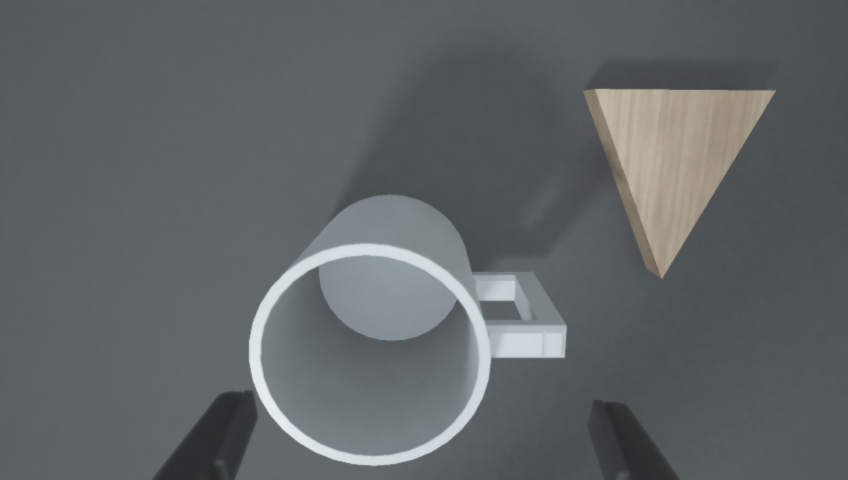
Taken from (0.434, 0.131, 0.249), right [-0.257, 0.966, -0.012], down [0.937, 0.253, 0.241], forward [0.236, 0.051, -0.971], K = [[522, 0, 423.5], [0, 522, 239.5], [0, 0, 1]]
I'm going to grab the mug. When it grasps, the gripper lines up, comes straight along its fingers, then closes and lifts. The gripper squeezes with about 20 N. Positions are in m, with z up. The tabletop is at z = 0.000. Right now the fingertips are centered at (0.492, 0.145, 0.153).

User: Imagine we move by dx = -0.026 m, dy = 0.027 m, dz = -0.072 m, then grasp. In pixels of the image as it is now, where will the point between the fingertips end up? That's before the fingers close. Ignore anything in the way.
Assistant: (523, 239)

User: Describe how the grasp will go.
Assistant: A finger hits the mug on the way in.

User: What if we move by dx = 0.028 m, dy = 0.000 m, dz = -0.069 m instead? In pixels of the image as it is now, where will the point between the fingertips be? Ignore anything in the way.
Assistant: (404, 367)
